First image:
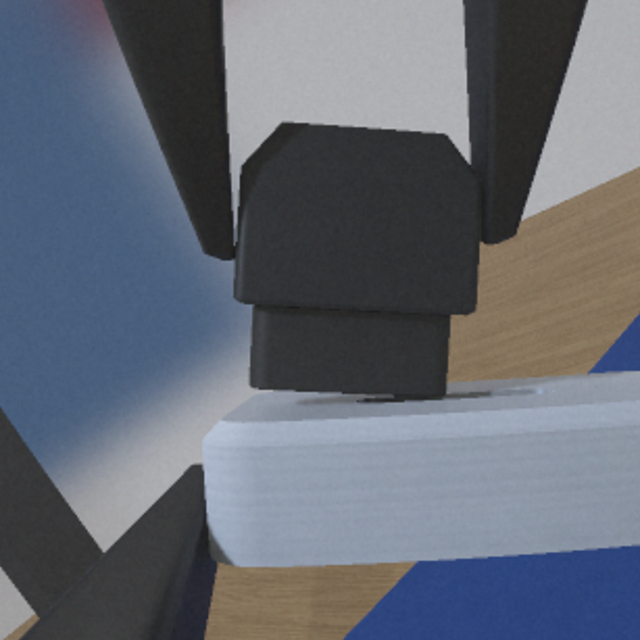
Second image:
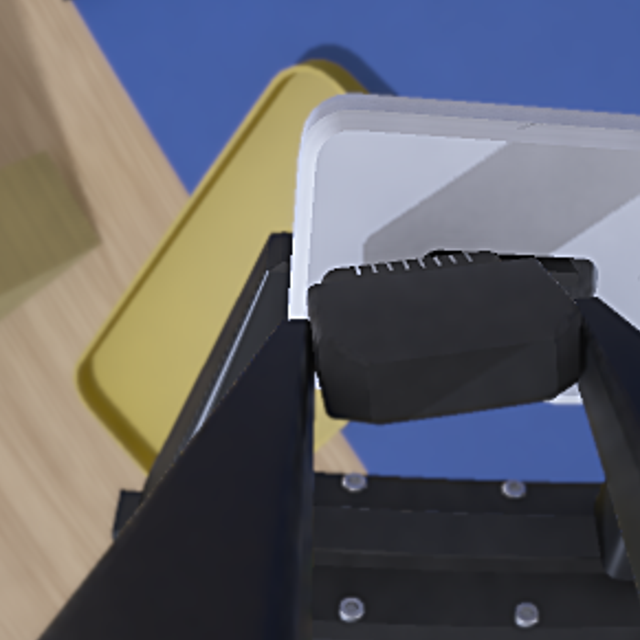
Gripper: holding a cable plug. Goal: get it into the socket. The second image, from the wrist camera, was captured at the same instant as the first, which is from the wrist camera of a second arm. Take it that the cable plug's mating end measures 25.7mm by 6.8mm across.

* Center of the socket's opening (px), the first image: (455,396)
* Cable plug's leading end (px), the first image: (347,391)
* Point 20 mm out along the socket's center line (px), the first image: (447,243)
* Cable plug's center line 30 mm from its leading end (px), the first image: (360,160)
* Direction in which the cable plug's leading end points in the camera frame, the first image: [-0.05, 1.00, -0.02]
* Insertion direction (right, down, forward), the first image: [0.05, 1.00, -0.03]
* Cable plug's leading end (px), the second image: (412,281)
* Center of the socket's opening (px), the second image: (509,278)
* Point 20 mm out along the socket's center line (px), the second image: (533,329)
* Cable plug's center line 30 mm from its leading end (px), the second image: (457,369)
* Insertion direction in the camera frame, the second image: [0.00, -0.19, 0.98]
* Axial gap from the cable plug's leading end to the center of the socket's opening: 1.5 mm
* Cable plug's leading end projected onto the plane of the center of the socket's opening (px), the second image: (411,278)
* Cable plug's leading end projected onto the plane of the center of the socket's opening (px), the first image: (348,402)

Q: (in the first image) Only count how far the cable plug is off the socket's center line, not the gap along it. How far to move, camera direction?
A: 0.9 mm away from the camera.

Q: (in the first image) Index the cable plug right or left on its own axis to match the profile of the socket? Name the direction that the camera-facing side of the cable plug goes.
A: Left

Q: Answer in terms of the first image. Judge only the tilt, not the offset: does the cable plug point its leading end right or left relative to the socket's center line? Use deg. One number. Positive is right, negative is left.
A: -6

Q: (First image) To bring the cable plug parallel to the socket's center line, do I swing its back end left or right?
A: Left

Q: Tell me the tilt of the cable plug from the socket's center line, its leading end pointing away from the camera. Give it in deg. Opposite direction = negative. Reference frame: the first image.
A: 0

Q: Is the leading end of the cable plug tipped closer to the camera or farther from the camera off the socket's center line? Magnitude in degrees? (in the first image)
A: 0°
